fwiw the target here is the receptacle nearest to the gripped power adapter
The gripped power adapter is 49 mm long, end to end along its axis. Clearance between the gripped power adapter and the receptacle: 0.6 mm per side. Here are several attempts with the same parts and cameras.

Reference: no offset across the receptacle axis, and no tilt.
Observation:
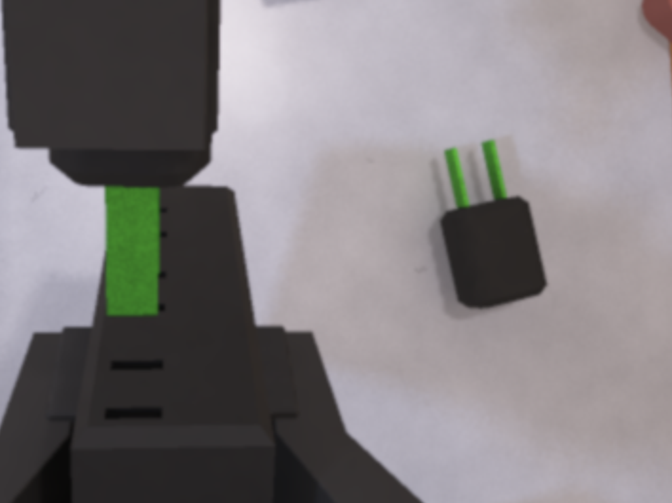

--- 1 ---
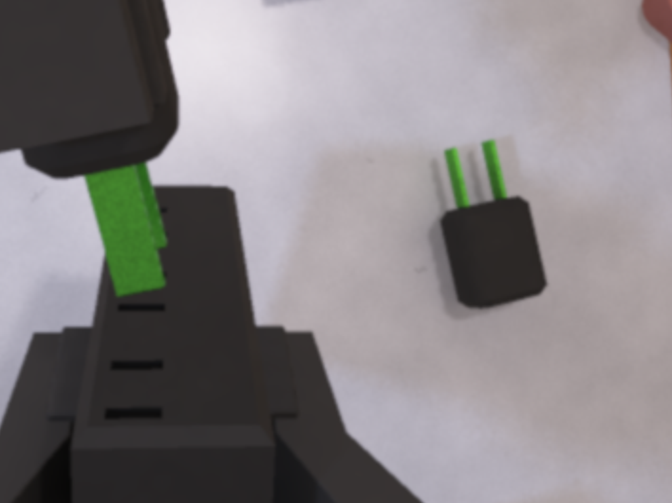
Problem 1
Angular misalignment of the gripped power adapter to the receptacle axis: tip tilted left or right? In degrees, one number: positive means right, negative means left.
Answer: +13
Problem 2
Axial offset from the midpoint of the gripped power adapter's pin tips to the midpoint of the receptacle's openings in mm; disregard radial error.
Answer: 15.7 mm

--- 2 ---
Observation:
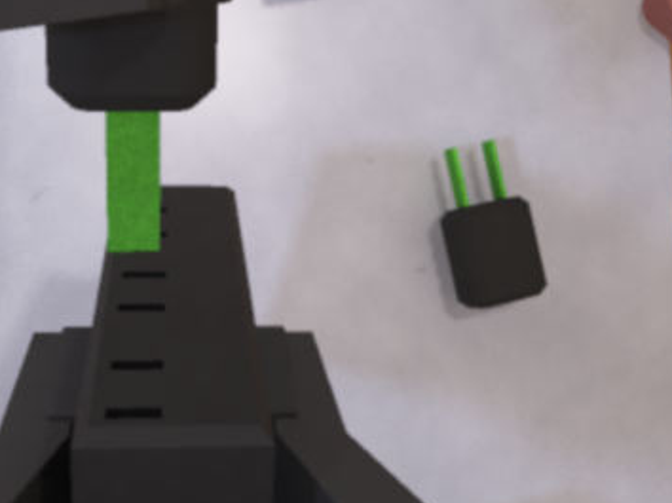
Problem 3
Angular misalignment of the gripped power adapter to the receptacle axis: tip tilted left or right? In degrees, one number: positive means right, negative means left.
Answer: 0
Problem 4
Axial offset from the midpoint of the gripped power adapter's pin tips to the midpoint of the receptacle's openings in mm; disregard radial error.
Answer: 23.9 mm

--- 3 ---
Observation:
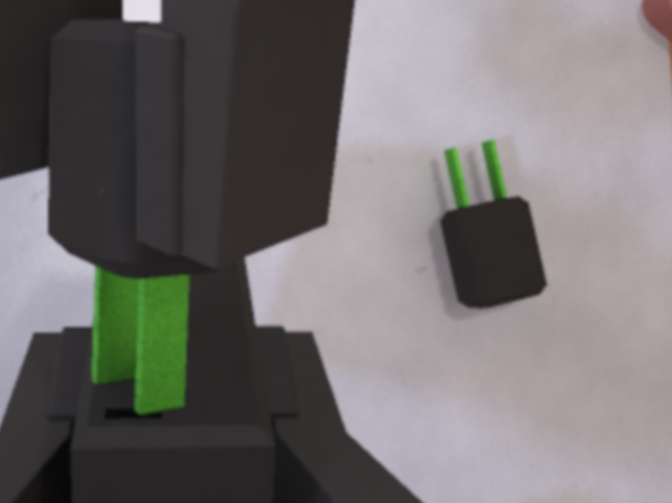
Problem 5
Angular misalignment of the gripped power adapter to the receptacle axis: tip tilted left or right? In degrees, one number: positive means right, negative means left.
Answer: -2
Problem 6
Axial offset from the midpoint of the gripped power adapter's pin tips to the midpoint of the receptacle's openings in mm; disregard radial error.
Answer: 1.6 mm

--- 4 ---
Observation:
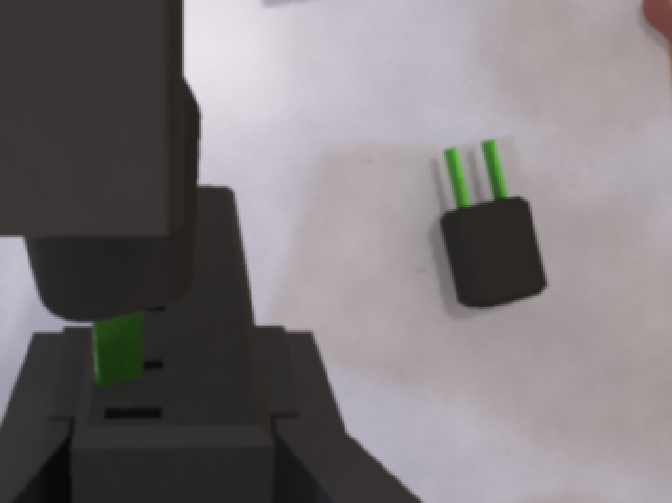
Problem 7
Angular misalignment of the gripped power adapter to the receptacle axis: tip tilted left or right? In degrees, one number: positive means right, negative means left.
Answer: +1
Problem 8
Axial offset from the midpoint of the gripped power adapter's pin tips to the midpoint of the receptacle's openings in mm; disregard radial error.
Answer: 3.4 mm
